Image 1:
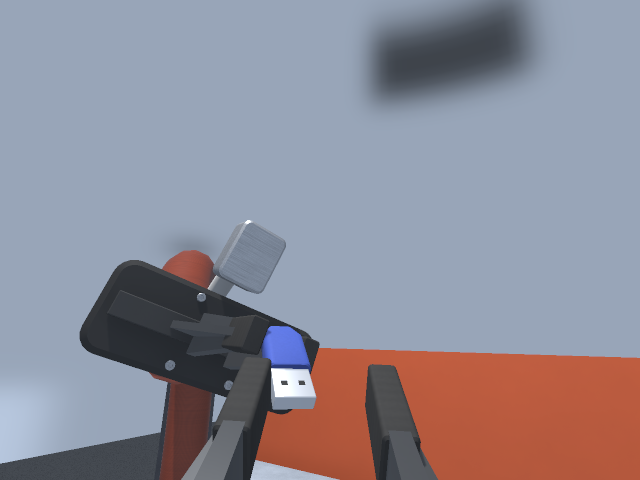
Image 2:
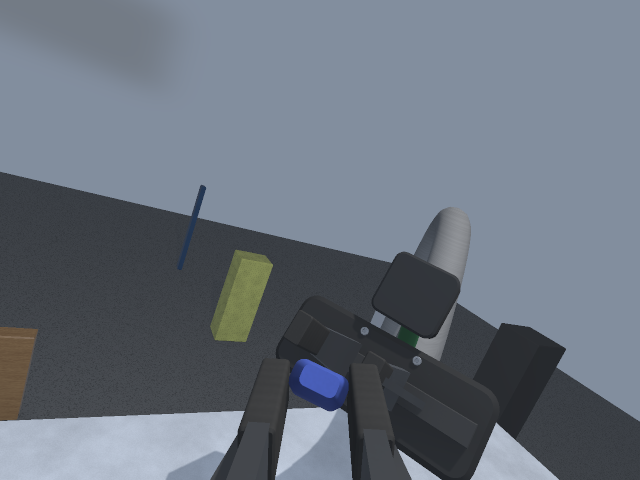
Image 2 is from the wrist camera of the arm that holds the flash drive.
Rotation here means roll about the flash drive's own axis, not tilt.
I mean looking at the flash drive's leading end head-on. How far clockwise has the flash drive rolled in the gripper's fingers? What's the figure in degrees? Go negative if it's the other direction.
-21

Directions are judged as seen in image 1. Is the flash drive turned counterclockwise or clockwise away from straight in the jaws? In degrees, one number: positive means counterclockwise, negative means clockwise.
21
